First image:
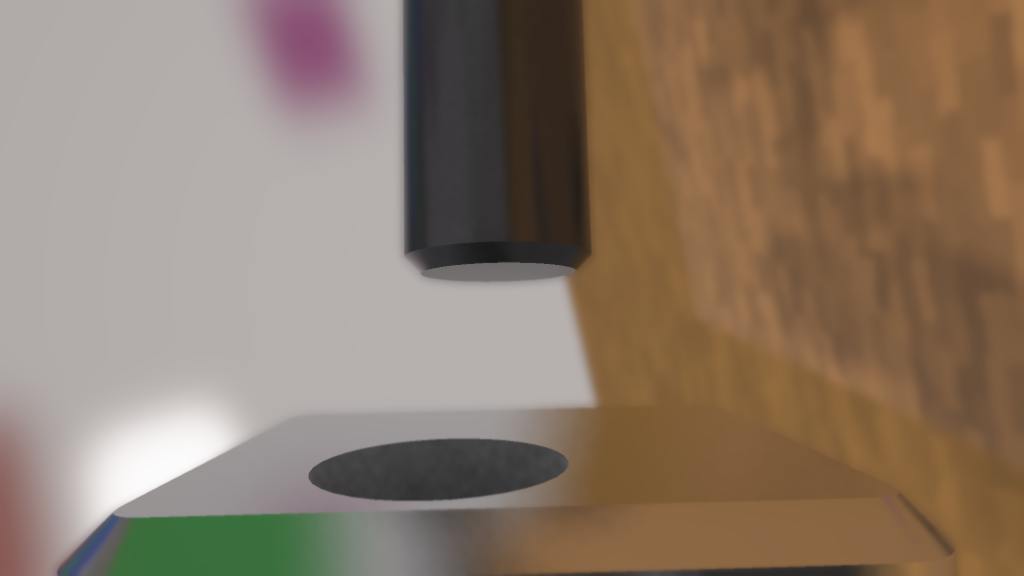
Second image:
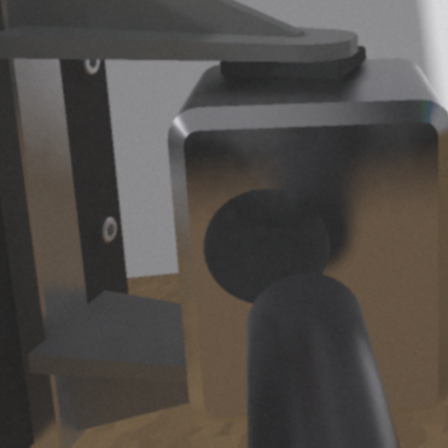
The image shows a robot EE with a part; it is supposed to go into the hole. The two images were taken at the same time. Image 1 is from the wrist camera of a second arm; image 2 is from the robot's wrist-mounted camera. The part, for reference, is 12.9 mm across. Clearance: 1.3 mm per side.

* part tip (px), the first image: [498, 273]
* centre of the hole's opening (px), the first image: [441, 463]
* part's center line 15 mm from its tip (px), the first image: [494, 63]
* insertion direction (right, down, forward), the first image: [0.02, 1.00, -0.03]
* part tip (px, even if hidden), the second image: [304, 321]
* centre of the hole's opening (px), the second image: [266, 248]
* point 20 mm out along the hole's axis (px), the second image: [256, 332]
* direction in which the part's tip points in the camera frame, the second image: [-0.14, -0.24, 0.96]
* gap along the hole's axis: 11.8 mm
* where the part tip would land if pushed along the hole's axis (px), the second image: [305, 273]
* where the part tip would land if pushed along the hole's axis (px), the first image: [502, 446]
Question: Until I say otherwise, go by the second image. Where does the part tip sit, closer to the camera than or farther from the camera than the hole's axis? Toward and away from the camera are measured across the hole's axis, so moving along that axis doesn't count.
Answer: farther
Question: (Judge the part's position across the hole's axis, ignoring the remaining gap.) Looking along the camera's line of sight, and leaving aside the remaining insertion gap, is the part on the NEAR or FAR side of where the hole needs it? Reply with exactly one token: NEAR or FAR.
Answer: FAR
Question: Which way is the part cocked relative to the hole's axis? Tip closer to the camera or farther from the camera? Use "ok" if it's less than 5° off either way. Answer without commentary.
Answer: ok
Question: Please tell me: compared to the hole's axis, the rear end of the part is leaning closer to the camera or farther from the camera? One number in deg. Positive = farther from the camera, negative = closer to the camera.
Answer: 0
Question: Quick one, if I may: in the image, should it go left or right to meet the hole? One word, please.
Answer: left
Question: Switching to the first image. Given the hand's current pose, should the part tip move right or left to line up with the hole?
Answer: left
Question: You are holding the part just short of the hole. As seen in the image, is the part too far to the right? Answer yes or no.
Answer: Yes
